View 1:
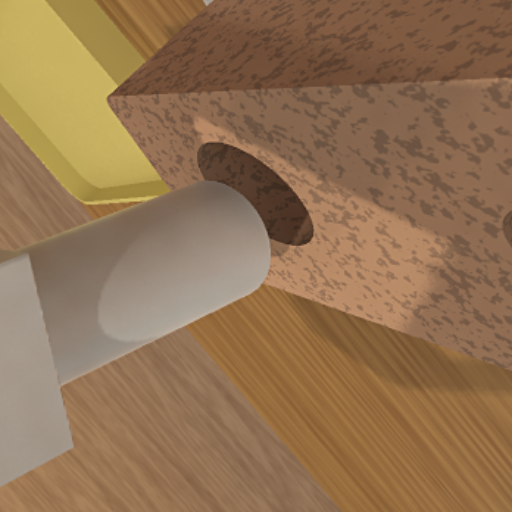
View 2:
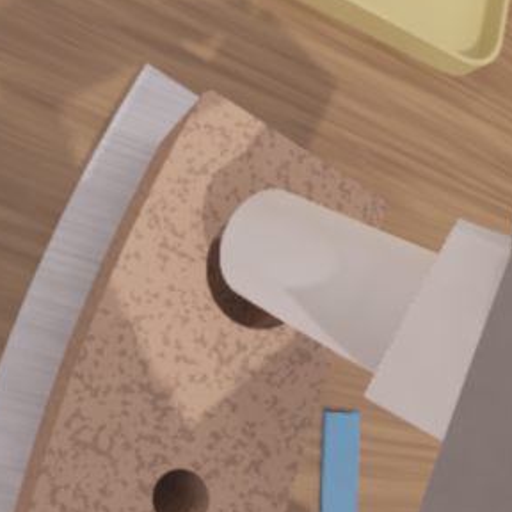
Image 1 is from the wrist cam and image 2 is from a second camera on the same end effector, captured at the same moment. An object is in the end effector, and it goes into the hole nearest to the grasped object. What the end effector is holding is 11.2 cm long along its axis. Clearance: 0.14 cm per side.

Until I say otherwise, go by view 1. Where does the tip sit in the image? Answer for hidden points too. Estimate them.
(222, 237)
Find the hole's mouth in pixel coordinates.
(251, 194)
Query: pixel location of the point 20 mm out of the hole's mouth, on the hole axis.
(186, 255)
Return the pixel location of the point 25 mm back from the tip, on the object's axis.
(141, 272)
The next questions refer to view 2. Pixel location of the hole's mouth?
(260, 271)
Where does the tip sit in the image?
(261, 241)
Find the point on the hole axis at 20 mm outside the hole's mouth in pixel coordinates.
(289, 262)
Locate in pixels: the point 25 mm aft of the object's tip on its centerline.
(325, 274)
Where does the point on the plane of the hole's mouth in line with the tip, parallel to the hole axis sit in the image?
(248, 246)
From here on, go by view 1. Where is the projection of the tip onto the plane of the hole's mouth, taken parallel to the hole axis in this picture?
(251, 210)
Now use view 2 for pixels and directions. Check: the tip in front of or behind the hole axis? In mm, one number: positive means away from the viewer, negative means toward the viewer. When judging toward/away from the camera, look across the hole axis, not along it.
-1.1
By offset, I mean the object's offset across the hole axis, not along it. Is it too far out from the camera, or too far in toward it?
Too far in toward the camera, 1.1 mm.
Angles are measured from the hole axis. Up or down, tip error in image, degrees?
Up 29°
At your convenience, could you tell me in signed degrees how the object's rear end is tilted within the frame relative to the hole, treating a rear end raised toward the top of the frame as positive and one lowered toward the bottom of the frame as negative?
-29°
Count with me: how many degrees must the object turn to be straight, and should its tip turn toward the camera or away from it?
11 degrees, away from the camera.
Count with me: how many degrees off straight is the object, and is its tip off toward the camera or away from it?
11 degrees, toward the camera.
